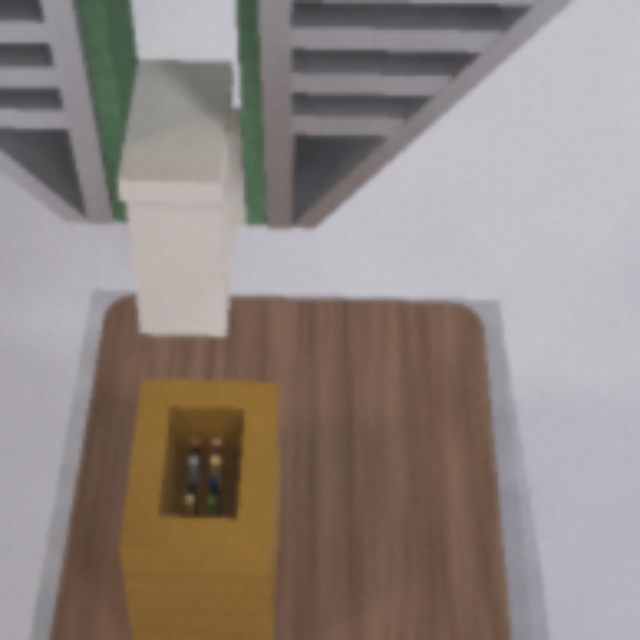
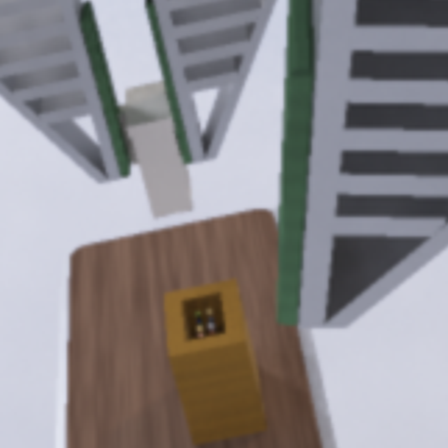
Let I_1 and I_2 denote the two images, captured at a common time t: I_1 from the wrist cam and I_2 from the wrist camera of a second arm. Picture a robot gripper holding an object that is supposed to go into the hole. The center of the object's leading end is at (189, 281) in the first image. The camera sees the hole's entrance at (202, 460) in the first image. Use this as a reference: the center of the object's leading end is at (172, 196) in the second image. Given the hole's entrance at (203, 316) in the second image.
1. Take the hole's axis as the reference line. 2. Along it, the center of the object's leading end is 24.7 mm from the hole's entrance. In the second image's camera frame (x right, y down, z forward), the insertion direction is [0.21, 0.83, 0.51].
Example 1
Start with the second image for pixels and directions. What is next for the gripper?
It's lined up and straight, so slide it straight in.
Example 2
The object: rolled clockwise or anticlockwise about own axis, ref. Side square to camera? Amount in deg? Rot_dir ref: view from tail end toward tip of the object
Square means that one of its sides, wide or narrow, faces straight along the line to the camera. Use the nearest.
5 deg clockwise
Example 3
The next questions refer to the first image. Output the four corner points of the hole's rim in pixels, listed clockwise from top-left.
(170, 406), (245, 408), (237, 519), (158, 516)
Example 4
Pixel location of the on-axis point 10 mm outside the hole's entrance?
(198, 393)
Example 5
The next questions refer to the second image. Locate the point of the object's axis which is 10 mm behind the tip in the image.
(158, 144)
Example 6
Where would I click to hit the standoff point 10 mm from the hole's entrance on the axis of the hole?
(191, 269)
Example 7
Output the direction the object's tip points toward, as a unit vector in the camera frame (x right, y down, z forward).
[0.21, 0.83, 0.51]
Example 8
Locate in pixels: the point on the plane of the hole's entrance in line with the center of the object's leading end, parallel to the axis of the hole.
(203, 316)
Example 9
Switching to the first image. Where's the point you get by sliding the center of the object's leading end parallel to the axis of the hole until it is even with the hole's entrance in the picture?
(202, 460)
